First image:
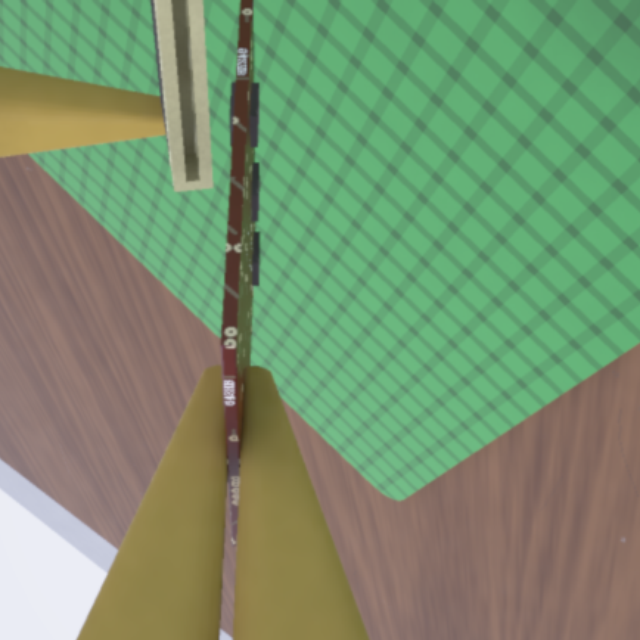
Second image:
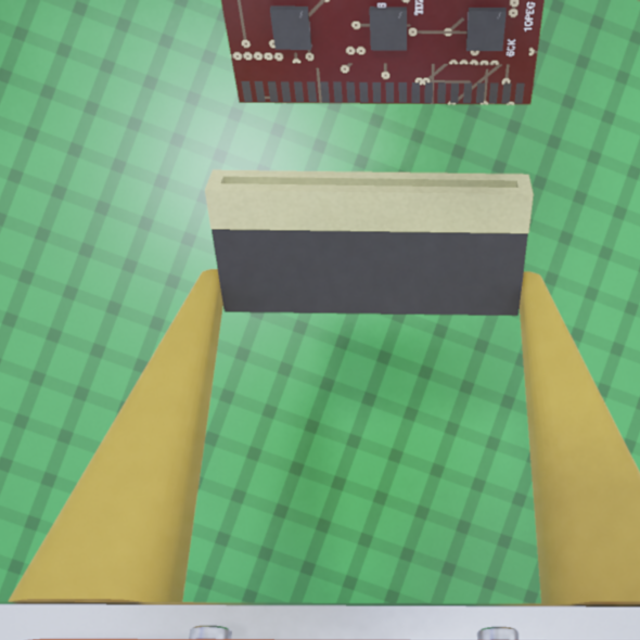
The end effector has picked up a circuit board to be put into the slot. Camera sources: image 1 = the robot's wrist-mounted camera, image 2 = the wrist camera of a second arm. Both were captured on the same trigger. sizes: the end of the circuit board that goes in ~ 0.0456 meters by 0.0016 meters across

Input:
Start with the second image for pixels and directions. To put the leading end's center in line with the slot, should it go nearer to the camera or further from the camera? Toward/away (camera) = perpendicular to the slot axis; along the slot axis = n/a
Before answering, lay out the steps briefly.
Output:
The second image: leading end at [385, 101], slot at [370, 182]
The first image: leading end at [249, 121], slot at [184, 68]
Let g be the gap along the axis, d the offset away from the second image's camera, and s the offset to the right in the second image
s ≈ 2.5 mm
In the second image it looks 12.4 mm out along the axis: 0.87 g + 0.48 d - 0.01 s = 12.4
In the first image it looks 7.9 mm across the axis (right is positive): 1.0 d - 0.04 s = 7.9
Solving: g = 9.9 mm, d = 8.0 mm
So: Nearer

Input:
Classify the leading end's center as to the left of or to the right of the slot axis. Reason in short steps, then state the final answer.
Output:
Leading end at [385, 101], slot at [370, 182]
Gap along the axis ≈ 9.7 mm
Pushed straight in, it lands at [385, 157]
Its miss has a component of 15.6 px to the right
Scale that way ≈ 6.25 px/mm
Offset = 15.6 / 6.25 = 2.5 mm
So: Right

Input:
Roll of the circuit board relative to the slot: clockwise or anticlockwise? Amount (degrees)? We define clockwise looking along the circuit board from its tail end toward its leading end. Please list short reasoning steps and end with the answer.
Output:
Across its leading end, its midline runs from [242, 100] to [528, 102]
Matched to the slot, that would run from [242, 100] to [528, 102]
So it's rolled about 0°
So: 0°

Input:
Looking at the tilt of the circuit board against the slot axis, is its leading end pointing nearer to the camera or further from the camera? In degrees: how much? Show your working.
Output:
If it were straight, the circuit board would be seen about 66° from end-on
It's seen about 56° from end-on
Its tail end leans 66 - 56 = 10° nearer to the camera, so its leading end points further from the camera
So: Further, 10°

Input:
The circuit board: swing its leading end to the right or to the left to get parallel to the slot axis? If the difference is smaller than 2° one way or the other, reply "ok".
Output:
ok
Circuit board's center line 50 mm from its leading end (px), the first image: [235, 411]
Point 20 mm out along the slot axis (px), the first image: [201, 167]
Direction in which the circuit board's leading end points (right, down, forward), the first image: [0.00, -0.85, 0.53]
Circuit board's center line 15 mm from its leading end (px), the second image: [383, 11]
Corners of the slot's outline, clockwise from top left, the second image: [223, 176], [517, 180], [518, 187], [220, 183]
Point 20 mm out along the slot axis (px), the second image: [367, 56]
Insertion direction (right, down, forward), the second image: [-0.02, 0.78, 0.62]
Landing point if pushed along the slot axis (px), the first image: [239, 75]

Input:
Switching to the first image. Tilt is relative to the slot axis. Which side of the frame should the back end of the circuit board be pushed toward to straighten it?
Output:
Right

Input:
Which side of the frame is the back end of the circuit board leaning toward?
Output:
Left

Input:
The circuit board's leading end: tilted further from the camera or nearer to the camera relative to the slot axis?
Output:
Further

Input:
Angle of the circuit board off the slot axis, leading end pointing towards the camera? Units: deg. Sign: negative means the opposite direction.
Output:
-2
